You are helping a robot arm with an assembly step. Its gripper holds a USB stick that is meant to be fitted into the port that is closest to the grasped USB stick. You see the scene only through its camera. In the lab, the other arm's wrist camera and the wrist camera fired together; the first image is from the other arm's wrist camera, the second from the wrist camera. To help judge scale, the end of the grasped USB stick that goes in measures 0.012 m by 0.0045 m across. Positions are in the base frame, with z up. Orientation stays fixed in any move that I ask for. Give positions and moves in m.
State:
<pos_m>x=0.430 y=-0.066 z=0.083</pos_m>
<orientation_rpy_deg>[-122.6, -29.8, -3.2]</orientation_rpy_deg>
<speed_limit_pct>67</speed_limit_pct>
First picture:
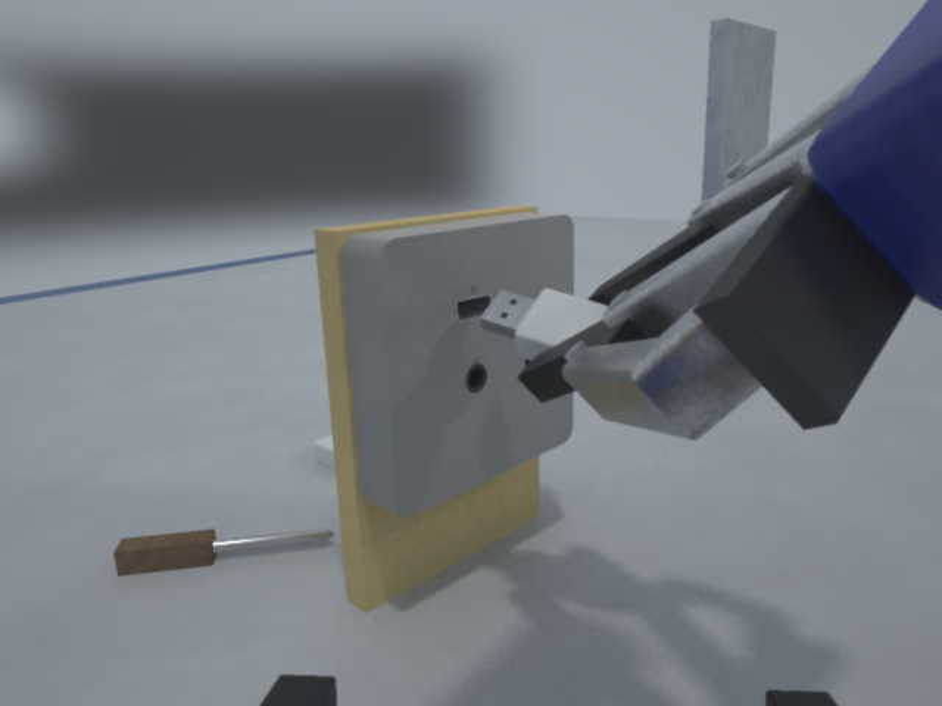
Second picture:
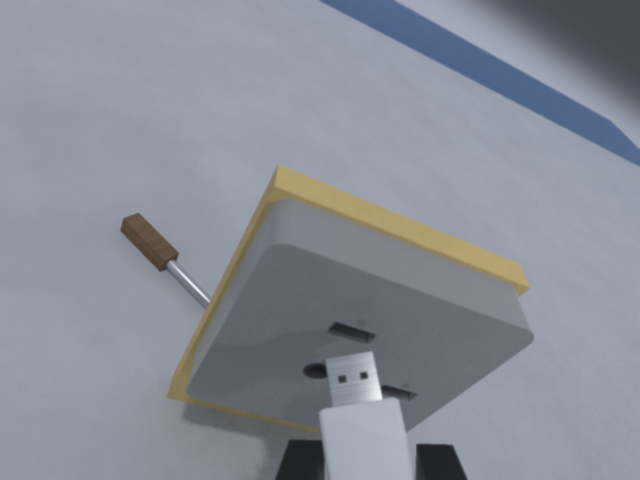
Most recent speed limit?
67%

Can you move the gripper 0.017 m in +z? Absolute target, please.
x=0.430 y=-0.066 z=0.100
